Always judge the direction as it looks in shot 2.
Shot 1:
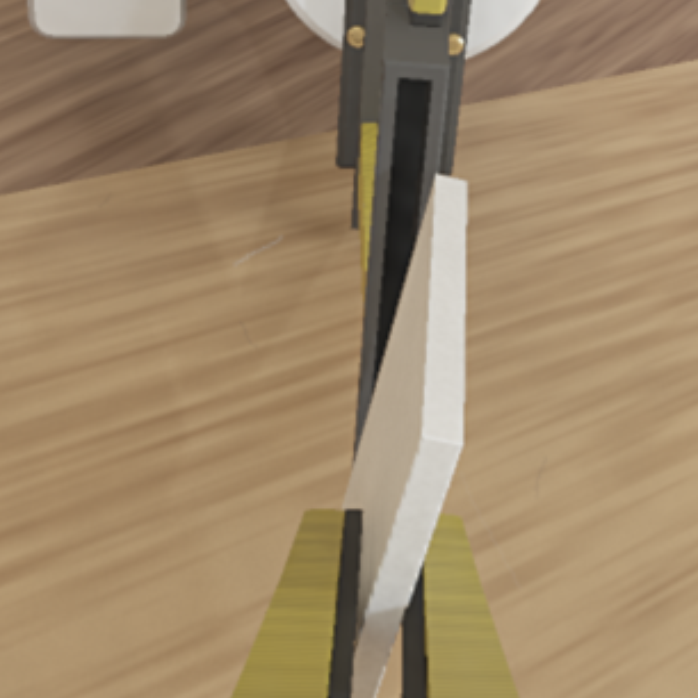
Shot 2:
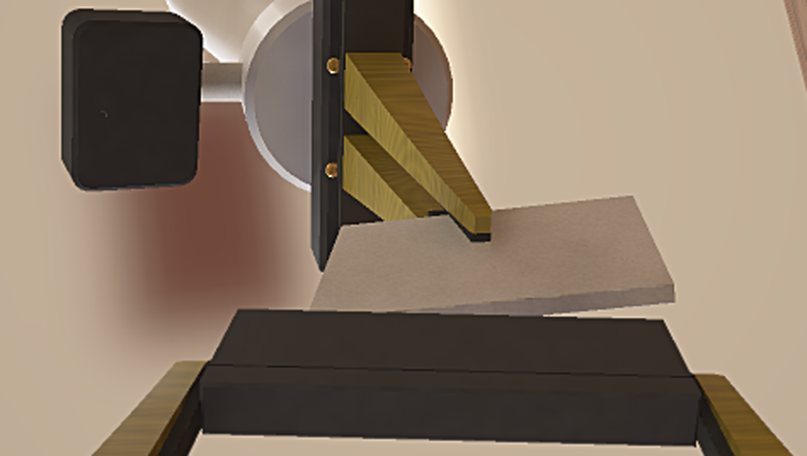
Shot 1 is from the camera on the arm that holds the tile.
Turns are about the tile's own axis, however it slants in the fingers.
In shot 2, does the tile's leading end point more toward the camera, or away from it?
toward
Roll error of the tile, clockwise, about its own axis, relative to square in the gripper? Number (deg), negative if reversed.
-10
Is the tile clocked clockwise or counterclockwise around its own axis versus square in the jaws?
counterclockwise
